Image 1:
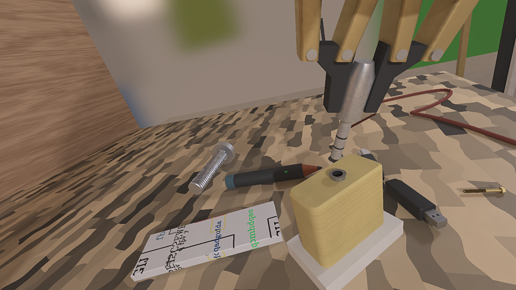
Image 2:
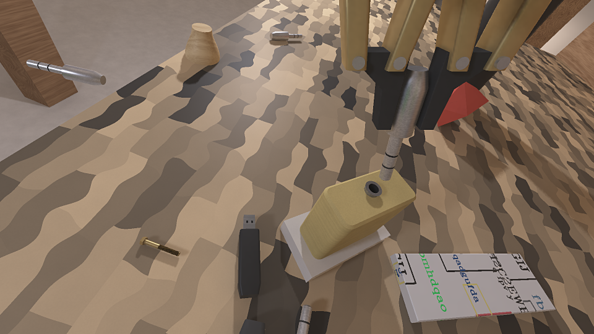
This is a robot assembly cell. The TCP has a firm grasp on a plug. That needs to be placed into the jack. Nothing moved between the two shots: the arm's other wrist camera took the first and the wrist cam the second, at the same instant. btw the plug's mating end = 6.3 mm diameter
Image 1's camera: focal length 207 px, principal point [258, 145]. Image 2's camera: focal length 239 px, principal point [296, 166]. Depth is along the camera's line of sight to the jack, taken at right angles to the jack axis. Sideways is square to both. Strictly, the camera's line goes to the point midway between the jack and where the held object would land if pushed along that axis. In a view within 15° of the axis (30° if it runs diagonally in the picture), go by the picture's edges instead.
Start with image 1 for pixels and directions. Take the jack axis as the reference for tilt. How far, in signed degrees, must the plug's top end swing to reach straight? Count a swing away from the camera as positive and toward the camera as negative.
+9°
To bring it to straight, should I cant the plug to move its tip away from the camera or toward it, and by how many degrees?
Tip toward the camera, 9°
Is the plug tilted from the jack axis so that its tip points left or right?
left
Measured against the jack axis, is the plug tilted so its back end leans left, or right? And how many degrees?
18° right
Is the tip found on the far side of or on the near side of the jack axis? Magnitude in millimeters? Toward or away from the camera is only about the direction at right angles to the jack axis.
0.9 mm to the far side
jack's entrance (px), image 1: [337, 173]
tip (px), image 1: [335, 157]
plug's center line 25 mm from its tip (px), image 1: [345, 124]
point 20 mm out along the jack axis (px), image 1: [333, 147]
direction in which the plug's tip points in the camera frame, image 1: [0.00, 0.79, 0.61]
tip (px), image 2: [384, 178]
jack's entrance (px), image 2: [373, 188]
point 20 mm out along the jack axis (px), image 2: [392, 168]
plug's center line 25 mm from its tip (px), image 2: [395, 140]
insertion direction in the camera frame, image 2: [-0.26, 0.61, 0.75]
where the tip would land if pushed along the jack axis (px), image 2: [373, 189]
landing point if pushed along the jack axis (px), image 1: [337, 172]
